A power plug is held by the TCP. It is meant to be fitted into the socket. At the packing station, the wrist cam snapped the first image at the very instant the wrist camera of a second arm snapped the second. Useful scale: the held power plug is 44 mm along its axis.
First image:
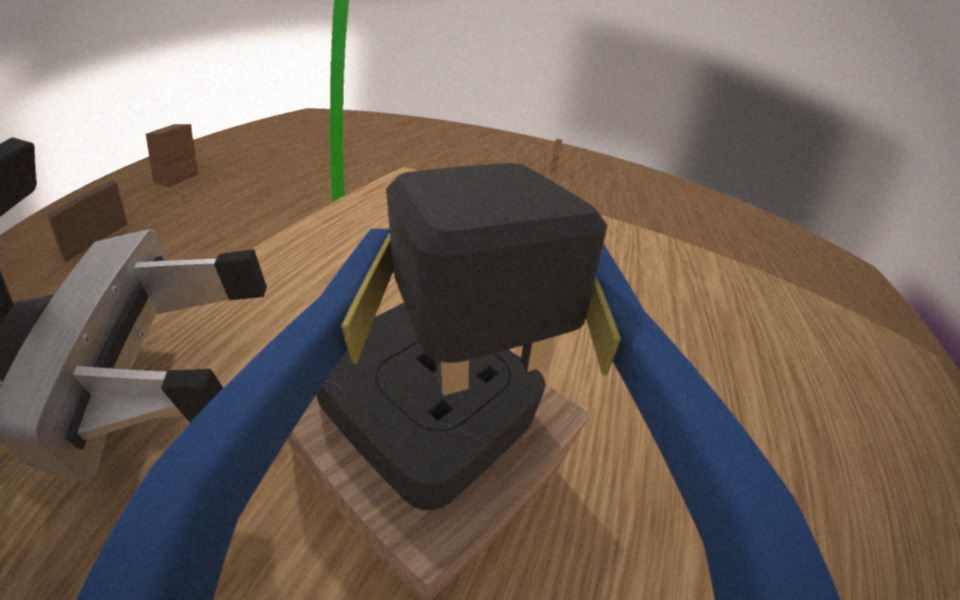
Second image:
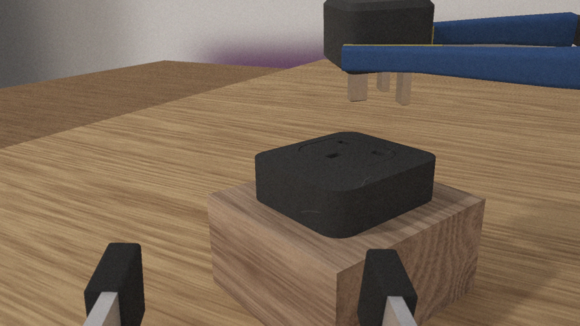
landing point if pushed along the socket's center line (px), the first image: (471, 403)
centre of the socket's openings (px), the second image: (346, 151)
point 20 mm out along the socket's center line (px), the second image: (347, 108)
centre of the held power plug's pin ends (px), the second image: (372, 98)
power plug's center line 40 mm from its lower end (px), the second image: (376, 7)
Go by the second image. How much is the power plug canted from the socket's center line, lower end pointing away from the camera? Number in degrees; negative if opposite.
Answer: +5
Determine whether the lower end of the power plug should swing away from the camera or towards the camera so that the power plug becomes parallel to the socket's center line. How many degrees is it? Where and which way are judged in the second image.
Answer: towards, 5°
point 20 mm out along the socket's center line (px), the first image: (448, 328)
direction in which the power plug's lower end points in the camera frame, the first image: [-0.03, 0.82, 0.58]
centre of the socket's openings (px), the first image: (444, 374)
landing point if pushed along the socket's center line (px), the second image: (370, 146)
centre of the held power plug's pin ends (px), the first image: (480, 350)
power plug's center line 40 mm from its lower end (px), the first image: (487, 206)
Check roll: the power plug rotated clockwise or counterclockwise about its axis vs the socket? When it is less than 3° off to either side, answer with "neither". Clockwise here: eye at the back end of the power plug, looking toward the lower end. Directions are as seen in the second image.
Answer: clockwise
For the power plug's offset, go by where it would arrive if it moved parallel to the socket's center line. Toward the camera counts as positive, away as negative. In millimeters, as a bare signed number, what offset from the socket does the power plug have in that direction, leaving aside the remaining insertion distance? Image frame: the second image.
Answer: -8.8
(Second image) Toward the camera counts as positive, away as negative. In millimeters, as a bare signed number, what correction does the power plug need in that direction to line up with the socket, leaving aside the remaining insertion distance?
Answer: 8.8
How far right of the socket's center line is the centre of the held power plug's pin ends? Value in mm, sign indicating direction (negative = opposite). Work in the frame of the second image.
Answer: +11.2
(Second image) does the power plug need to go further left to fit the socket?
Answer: yes
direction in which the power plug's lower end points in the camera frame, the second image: [0.03, 0.91, 0.42]
